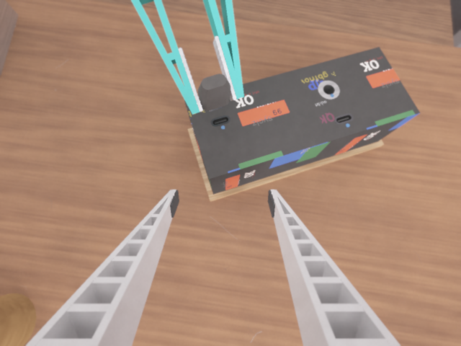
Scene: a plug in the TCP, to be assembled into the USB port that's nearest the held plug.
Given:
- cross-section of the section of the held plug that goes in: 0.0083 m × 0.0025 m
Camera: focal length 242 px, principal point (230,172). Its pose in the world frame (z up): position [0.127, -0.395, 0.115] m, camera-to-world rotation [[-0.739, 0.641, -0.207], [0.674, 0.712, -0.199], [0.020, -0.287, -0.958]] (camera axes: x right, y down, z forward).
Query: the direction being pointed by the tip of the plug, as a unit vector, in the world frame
[-0.06, -0.09, -0.99]

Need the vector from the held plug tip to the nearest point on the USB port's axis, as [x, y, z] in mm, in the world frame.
[0.0, 3.8, 0.0]

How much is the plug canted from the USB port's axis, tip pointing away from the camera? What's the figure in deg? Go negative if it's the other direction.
6

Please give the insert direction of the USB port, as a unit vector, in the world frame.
[0.00, 0.00, -1.00]

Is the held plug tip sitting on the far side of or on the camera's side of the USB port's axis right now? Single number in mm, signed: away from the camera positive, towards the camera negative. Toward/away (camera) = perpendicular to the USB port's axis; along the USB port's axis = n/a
3

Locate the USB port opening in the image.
(220,120)

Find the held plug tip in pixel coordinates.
(215,107)

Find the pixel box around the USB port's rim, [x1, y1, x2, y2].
[212, 116, 228, 124]

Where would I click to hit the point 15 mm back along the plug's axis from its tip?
(214,93)

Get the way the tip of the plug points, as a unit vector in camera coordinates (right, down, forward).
[-0.04, 0.18, 0.98]

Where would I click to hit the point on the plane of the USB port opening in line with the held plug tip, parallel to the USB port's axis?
(215,116)

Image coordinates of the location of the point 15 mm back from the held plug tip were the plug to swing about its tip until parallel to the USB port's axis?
(214,89)
